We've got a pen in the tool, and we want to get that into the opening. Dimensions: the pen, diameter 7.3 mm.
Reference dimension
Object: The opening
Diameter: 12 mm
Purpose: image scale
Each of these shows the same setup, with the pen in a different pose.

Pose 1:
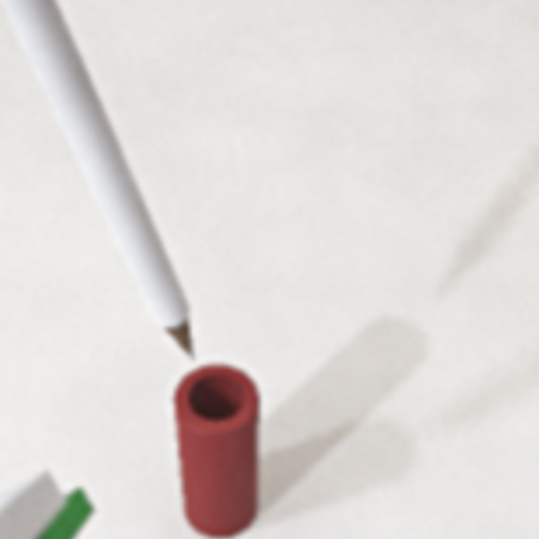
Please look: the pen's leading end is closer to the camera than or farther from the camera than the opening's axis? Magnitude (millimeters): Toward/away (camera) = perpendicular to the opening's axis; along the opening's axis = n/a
Closer, 2.0 mm
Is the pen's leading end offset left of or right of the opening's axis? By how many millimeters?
Left, 4.2 mm
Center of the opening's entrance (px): (216, 397)
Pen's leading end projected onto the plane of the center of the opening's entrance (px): (196, 406)

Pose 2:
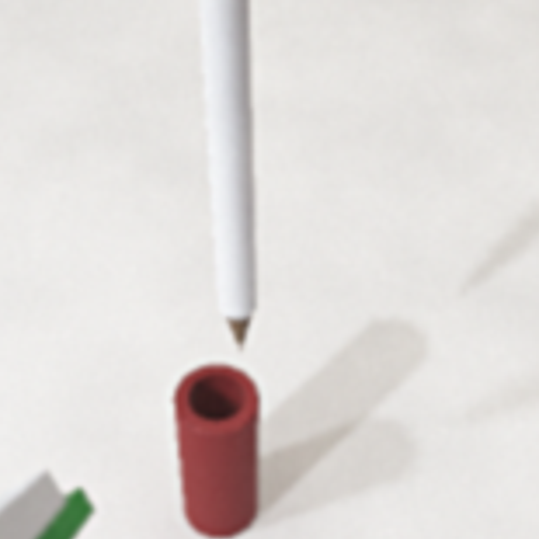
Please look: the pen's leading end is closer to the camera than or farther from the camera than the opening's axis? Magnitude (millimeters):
Farther, 2.5 mm
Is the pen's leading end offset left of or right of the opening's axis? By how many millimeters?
Right, 5.1 mm
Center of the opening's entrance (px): (216, 397)
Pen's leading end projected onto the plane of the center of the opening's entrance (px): (240, 386)

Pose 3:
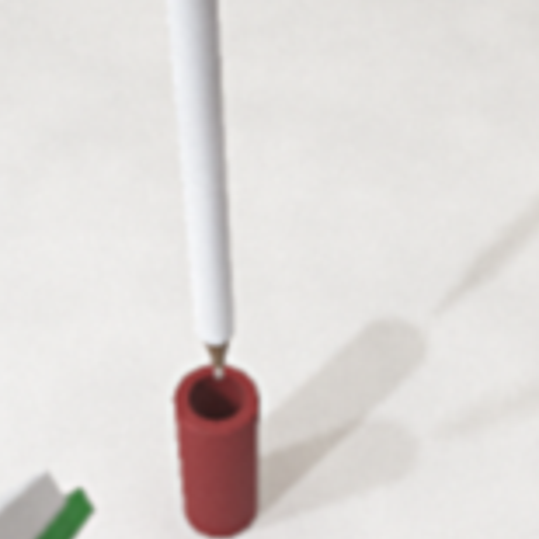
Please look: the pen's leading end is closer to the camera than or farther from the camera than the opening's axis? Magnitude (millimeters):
Closer, 1.4 mm
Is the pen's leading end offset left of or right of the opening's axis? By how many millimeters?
Right, 0.8 mm
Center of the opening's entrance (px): (216, 397)
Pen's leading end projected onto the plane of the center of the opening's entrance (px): (220, 402)

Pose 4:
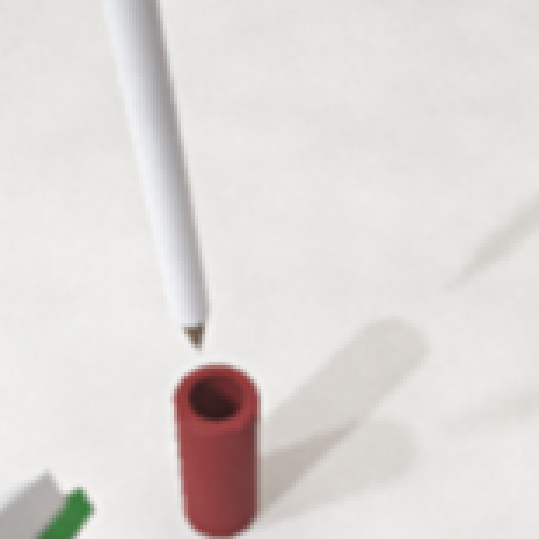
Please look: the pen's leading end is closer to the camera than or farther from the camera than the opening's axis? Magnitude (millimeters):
Closer, 1.4 mm
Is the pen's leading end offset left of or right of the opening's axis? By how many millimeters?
Left, 3.0 mm
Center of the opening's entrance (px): (216, 397)
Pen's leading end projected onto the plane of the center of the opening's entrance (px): (201, 403)

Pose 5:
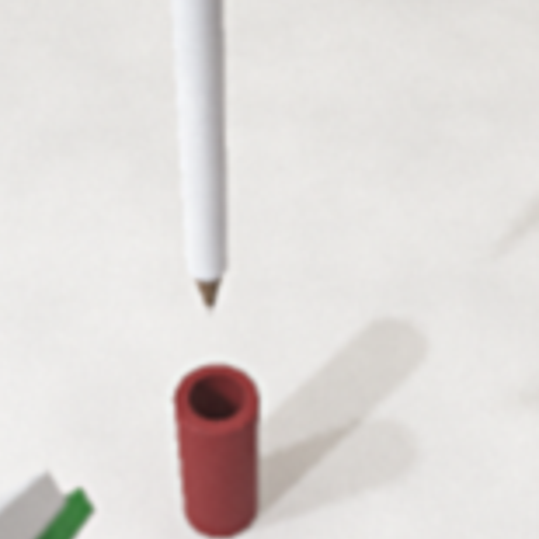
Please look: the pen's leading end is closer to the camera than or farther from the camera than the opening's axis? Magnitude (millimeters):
Closer, 0.3 mm
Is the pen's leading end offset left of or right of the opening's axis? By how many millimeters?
Left, 0.6 mm
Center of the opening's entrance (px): (216, 397)
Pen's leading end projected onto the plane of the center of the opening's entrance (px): (213, 398)

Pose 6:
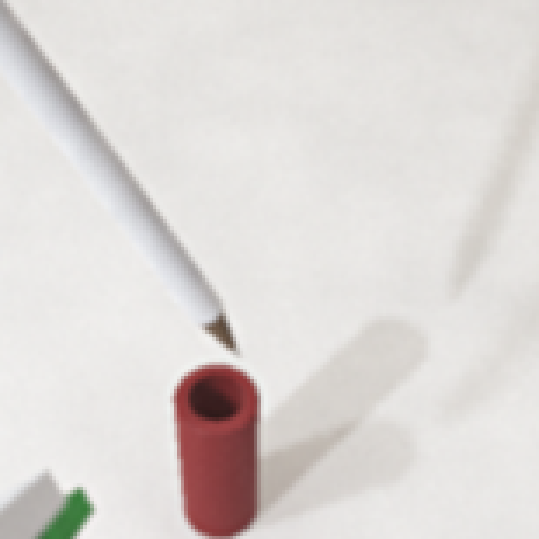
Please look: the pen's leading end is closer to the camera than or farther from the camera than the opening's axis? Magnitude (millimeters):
Farther, 2.2 mm
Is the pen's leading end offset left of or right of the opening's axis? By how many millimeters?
Right, 5.0 mm
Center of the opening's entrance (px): (216, 397)
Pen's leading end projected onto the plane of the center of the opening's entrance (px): (240, 388)
